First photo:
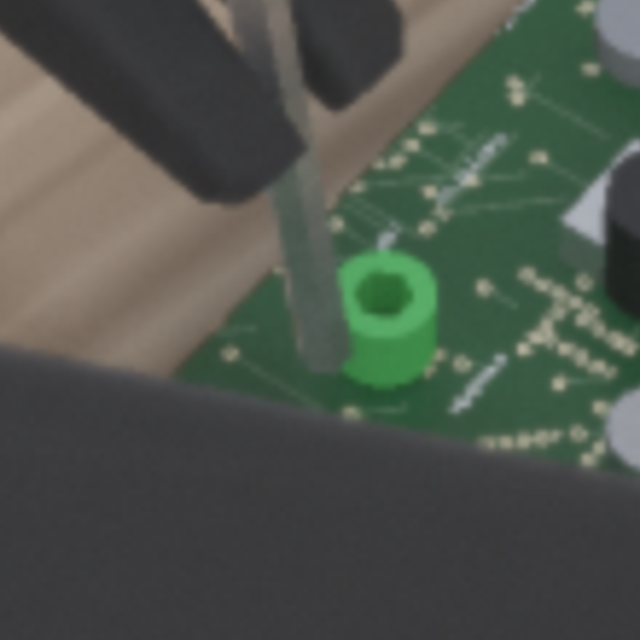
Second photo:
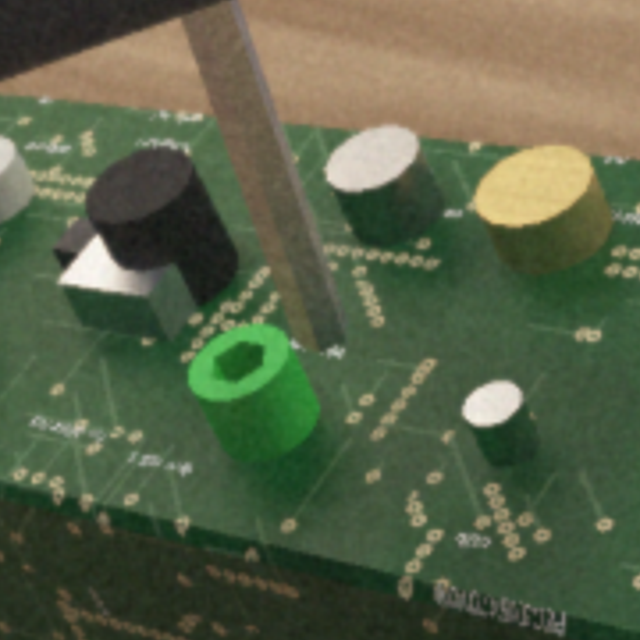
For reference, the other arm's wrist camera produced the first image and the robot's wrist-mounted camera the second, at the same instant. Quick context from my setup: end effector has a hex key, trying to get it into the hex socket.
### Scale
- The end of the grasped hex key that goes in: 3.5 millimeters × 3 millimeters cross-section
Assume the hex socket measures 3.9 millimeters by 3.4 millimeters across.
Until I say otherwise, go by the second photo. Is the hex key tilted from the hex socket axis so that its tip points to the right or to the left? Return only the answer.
Left

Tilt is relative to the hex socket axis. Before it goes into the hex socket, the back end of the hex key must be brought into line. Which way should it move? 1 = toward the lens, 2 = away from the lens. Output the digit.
2

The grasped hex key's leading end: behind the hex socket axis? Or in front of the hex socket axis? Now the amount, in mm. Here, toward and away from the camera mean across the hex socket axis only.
In front, 5 mm

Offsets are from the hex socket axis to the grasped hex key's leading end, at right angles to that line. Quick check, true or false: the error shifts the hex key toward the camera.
True

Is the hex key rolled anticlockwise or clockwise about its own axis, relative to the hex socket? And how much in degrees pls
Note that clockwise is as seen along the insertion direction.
Clockwise, 2°

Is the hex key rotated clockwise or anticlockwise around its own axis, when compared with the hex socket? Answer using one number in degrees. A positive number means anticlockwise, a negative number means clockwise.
-2

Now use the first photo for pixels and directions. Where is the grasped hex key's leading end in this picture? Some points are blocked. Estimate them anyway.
(326, 353)

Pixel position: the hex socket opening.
(383, 294)

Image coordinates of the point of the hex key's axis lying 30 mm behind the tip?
(274, 87)

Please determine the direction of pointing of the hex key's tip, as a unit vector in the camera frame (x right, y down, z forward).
[0.15, 0.50, 0.85]

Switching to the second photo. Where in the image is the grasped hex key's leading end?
(323, 334)

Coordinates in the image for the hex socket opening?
(238, 361)

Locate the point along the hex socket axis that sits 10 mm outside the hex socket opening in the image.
(175, 238)

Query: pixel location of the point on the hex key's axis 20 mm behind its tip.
(234, 79)

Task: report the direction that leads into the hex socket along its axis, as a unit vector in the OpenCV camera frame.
[0.40, 0.82, 0.40]

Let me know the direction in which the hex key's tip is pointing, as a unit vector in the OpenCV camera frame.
[0.30, 0.81, 0.50]

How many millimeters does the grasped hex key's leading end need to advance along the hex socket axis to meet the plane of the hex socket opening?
3 mm

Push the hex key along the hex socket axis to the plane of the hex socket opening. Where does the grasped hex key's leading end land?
(338, 366)

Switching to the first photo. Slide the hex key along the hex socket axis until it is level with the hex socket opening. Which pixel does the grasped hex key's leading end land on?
(326, 377)

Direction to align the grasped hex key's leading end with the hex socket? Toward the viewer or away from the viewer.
Away

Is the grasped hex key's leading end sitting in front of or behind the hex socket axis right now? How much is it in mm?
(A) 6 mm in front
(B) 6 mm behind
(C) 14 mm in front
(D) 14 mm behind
A
